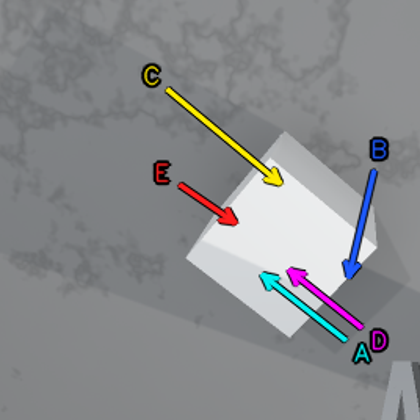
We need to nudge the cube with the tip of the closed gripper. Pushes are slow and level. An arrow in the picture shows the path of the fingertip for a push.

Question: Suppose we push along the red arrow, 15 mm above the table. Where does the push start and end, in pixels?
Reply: From [180, 185] to [234, 222]

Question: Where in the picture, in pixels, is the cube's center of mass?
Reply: [287, 230]

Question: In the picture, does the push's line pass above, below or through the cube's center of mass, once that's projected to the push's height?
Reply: Below it

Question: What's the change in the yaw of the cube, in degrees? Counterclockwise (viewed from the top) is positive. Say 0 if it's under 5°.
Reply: 17
